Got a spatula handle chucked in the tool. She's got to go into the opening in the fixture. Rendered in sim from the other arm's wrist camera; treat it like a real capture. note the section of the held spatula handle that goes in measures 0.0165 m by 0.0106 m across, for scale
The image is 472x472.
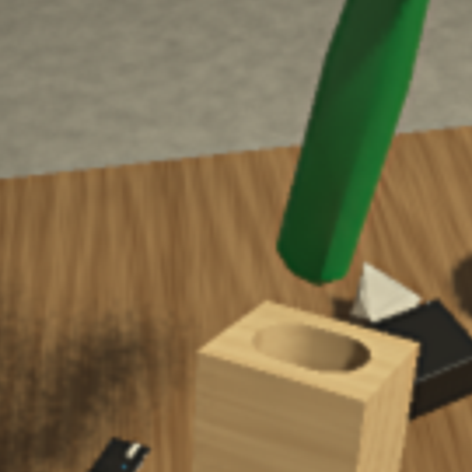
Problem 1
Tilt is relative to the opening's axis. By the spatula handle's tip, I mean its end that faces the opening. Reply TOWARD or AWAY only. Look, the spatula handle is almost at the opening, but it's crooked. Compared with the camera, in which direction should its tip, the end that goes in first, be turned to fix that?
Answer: TOWARD
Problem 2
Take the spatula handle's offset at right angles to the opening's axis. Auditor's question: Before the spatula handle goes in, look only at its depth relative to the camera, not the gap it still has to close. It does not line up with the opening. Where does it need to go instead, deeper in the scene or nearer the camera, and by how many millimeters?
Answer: Nearer the camera, 30.2 mm
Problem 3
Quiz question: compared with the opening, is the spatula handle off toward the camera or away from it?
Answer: Away from it
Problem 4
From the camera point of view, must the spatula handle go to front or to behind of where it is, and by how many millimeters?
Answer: To front, 30.2 mm
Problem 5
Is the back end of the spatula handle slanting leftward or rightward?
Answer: It slants rightward.
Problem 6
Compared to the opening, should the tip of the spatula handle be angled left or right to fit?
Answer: Right.
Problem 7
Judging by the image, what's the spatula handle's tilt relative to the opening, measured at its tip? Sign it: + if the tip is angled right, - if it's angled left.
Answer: -8.8°
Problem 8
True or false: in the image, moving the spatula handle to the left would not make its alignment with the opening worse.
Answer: False
